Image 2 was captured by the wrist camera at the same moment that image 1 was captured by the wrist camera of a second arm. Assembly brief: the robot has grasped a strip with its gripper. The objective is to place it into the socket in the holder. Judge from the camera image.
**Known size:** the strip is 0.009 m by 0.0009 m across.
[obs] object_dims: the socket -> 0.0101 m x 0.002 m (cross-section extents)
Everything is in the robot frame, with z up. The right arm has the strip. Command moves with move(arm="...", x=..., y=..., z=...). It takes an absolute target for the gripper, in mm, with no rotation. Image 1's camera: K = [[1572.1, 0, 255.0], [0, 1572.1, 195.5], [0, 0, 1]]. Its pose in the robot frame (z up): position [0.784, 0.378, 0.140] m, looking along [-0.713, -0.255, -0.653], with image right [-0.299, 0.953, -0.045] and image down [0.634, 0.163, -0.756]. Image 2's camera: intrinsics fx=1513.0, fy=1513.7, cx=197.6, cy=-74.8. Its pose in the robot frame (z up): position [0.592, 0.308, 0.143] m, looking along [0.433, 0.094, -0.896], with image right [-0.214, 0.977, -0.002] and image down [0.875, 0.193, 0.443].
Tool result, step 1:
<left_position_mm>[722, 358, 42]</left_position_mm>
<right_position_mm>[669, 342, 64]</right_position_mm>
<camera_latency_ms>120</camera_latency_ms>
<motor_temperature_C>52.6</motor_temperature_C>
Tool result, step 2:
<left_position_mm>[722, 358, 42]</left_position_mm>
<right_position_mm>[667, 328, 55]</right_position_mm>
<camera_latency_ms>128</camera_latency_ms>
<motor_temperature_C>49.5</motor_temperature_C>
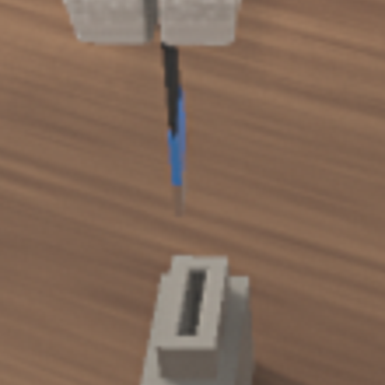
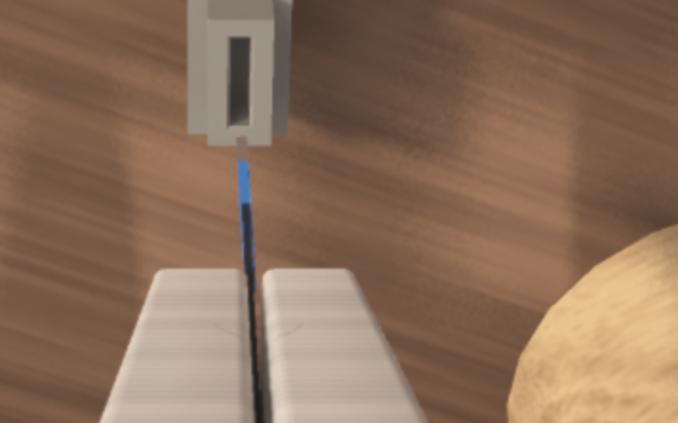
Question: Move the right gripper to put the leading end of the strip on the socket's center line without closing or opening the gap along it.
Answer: move(arm="right", x=667, y=328, z=55)
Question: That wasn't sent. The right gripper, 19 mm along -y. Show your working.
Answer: Now at [667, 328, 55]
Move by [0, -19, 0]
x: 667 + 0 = 667
y: 328 - 19 = 309
z: 55 + 0 = 55
So: move(arm="right", x=667, y=309, z=55)
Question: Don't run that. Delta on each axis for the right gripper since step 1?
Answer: [-2, -14, -9]
